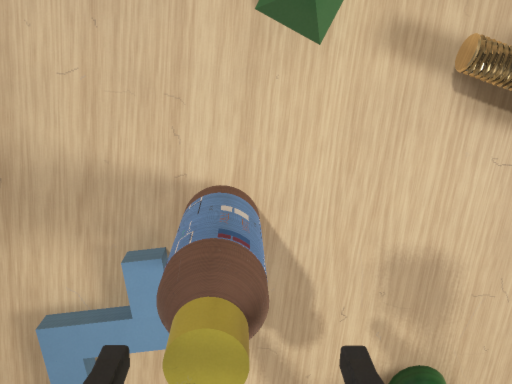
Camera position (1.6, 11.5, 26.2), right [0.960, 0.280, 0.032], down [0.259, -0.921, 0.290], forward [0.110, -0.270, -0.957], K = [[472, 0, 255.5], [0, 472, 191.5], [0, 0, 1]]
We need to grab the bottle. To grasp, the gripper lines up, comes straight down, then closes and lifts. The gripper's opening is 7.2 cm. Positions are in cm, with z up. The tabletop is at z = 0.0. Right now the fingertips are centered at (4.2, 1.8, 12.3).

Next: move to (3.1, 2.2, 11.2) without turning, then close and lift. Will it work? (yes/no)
yes

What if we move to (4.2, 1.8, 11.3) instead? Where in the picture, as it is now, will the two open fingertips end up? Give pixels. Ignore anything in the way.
(136, 338) and (334, 339)

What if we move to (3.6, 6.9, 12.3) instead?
(144, 214) and (373, 217)

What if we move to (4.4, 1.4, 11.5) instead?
(138, 352) and (336, 352)
